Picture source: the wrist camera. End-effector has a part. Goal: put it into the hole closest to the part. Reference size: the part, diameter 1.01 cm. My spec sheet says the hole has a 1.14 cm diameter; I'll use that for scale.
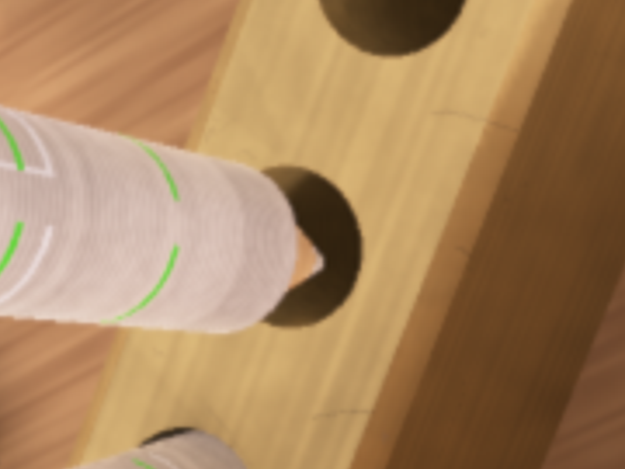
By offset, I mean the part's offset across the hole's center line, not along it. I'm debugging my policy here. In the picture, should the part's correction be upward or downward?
Upward
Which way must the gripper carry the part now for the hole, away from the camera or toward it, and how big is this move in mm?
Away from the camera, 6 mm.
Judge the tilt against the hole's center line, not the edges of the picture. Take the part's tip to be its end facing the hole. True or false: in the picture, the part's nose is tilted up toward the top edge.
False
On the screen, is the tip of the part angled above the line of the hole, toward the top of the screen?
No
